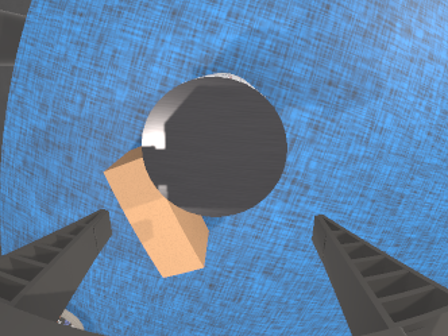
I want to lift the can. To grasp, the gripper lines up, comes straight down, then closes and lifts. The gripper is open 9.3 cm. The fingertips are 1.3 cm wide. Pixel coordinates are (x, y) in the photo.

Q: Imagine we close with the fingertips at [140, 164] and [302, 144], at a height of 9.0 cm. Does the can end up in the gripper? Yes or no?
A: Yes
